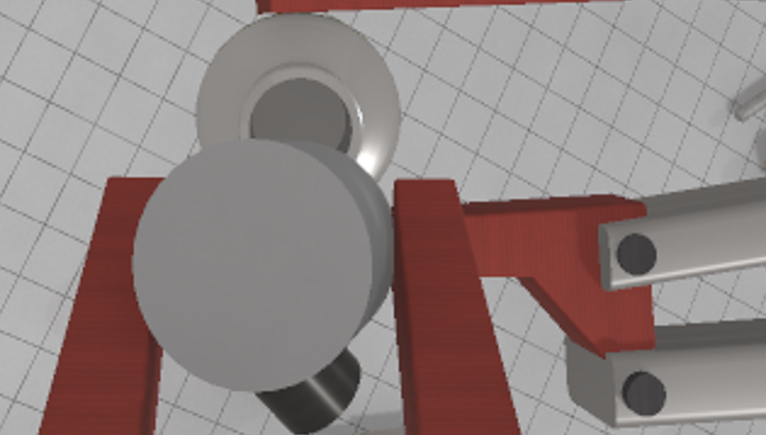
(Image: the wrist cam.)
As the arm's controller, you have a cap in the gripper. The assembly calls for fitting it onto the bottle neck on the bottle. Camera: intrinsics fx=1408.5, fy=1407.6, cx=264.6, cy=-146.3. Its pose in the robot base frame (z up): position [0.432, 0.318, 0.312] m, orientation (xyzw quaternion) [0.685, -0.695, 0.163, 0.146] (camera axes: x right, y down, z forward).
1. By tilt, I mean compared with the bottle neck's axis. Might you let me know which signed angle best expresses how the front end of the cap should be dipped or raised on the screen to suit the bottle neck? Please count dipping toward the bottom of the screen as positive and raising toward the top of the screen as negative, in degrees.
-5°
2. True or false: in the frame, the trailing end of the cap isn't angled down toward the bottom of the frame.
True
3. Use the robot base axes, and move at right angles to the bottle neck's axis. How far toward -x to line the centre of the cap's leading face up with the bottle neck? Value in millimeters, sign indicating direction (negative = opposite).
-9
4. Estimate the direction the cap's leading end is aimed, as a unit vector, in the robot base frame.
[-0.19, -0.57, -0.80]
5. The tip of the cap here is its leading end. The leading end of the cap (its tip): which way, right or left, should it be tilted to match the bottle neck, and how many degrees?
Left, 10°
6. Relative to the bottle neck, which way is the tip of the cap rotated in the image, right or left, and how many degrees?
Right, 10 degrees
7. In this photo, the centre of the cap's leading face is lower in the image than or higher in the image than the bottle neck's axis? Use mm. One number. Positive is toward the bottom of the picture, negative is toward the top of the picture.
9
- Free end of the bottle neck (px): (300, 130)
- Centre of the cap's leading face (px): (296, 244)
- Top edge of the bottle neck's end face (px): (300, 66)
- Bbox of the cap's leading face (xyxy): [197, 141, 397, 351]
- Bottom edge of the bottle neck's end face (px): (300, 194)
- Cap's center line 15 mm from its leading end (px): (266, 256)
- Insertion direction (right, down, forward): [0.01, 0.11, 0.99]
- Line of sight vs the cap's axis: 10°
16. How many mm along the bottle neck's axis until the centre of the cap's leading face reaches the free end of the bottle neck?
Unclear from nearly end-on: roughly 7 to 22 mm. A look from the side would help.
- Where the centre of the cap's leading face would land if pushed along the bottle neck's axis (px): (295, 227)
